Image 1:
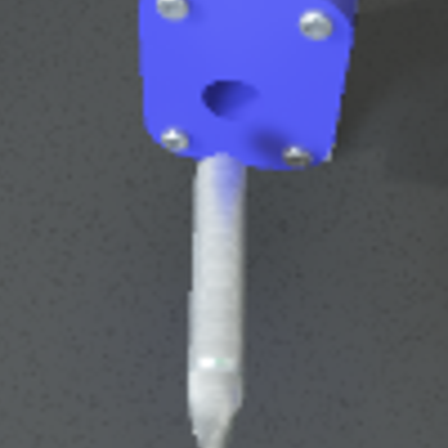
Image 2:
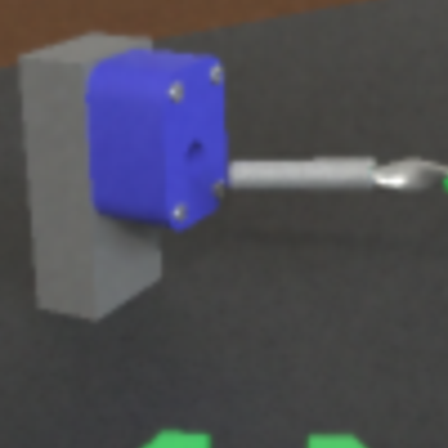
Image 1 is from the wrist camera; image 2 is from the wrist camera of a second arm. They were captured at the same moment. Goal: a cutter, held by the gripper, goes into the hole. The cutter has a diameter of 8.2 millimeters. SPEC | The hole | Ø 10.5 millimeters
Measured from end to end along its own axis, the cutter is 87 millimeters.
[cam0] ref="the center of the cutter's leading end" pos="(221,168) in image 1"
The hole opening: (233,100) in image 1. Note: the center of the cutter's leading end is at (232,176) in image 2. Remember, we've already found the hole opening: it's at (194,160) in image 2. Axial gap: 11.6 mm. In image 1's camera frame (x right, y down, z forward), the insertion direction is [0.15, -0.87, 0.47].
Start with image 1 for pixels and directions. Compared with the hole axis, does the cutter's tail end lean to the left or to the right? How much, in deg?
right, 7 degrees
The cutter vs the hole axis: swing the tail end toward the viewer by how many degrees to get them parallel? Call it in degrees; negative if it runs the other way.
-7
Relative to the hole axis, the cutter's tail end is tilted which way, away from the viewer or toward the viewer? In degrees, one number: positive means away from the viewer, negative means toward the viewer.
-7
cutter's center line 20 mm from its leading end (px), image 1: (219,268)
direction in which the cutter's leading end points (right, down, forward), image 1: [0.02, -0.83, 0.56]
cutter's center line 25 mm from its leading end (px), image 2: (322,175)
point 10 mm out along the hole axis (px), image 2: (227,165)
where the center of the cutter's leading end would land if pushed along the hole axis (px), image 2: (194,170)
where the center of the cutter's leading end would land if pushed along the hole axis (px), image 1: (232,111)
